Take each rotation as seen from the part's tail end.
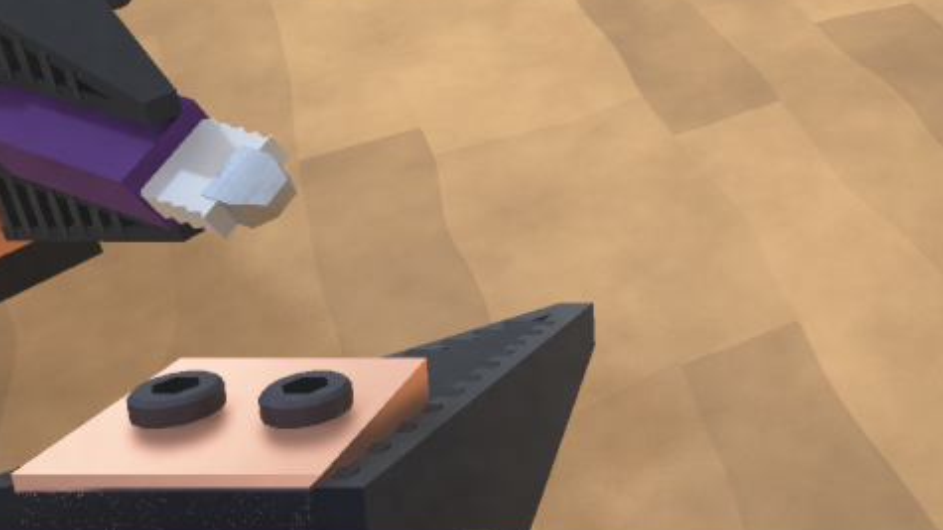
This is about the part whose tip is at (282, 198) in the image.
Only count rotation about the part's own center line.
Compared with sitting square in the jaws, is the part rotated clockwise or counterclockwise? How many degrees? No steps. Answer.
Clockwise, 24°
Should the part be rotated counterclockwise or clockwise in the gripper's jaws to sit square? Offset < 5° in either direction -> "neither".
Counterclockwise
